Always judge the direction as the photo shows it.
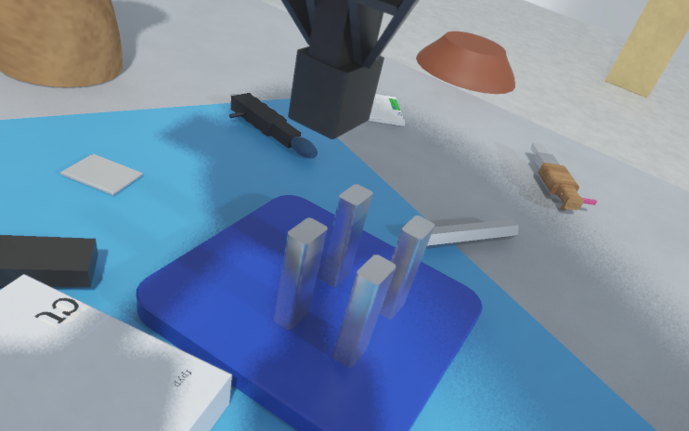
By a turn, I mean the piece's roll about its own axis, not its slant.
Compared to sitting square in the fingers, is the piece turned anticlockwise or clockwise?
clockwise
